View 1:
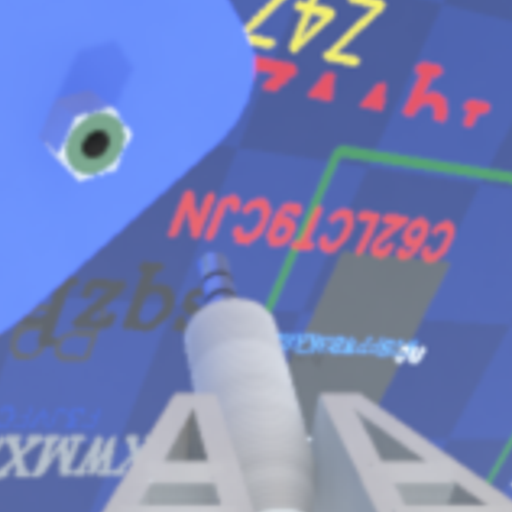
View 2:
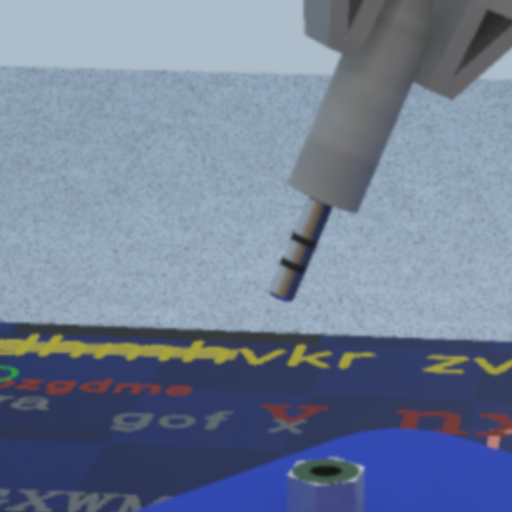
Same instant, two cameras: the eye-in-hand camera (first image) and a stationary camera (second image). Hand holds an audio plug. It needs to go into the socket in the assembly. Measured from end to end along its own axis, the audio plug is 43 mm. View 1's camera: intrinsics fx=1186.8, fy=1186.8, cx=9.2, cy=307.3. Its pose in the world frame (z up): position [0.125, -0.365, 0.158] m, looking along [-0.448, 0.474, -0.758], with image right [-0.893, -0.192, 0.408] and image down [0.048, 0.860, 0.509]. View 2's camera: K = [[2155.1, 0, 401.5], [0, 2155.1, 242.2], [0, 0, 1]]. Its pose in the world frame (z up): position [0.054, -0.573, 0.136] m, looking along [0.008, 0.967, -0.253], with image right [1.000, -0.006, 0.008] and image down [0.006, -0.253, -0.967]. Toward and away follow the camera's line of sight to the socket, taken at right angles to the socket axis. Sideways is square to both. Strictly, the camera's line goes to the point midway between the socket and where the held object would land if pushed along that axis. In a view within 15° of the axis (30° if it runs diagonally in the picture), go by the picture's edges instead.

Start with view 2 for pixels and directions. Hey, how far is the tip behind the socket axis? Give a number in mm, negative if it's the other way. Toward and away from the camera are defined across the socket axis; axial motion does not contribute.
5.9
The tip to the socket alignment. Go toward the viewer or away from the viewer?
toward
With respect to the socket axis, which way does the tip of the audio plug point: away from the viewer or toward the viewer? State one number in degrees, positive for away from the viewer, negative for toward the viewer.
-8
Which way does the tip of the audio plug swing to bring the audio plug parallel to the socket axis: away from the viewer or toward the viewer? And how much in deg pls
away, 8°
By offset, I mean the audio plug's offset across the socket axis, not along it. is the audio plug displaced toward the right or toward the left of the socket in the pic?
toward the left
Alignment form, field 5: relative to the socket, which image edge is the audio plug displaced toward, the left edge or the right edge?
Left edge
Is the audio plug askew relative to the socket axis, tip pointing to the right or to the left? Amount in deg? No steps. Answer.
left, 23°
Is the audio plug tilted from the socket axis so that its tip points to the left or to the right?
left
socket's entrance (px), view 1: (95, 144)
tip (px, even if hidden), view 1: (212, 261)
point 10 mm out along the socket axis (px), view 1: (133, 177)
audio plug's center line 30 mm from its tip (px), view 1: (254, 435)
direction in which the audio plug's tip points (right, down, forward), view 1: [0.00, -0.60, 0.80]
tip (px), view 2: (279, 298)
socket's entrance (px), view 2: (325, 471)
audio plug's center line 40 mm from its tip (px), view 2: (402, 9)
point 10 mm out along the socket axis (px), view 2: (325, 397)
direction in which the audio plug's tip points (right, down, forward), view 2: [-0.39, 0.91, 0.09]
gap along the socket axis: 21.3 mm
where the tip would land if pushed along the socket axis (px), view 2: (280, 455)
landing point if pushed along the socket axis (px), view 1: (125, 184)
